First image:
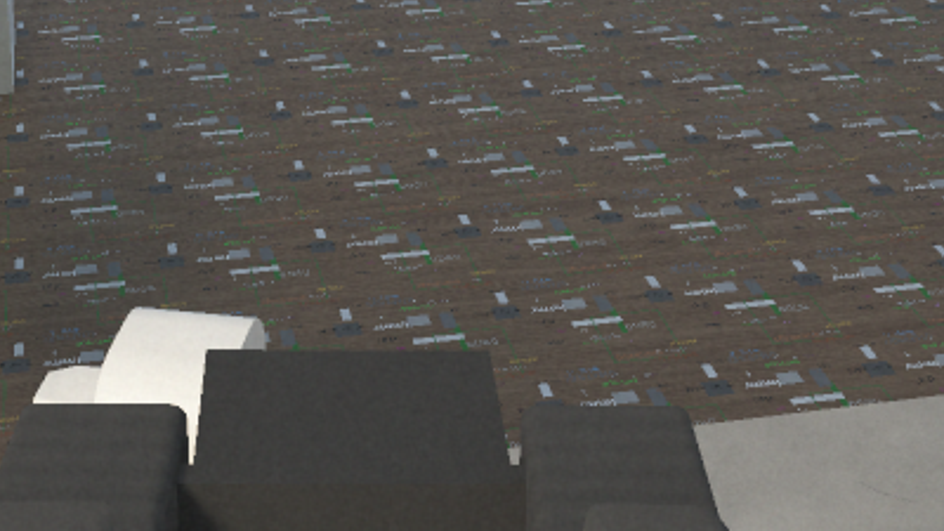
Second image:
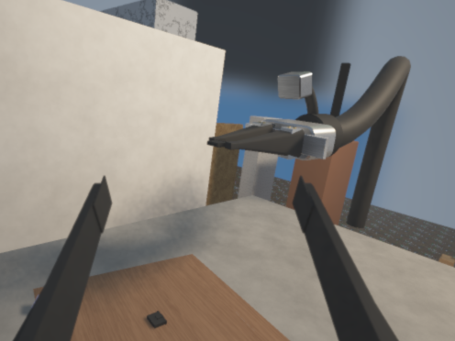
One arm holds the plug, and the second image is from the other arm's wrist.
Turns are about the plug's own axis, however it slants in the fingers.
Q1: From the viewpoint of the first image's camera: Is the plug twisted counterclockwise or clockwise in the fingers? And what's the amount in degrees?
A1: clockwise, 2 degrees
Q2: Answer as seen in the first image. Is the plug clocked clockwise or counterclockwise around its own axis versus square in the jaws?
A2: clockwise
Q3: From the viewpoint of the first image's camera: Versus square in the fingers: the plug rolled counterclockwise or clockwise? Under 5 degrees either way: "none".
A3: none
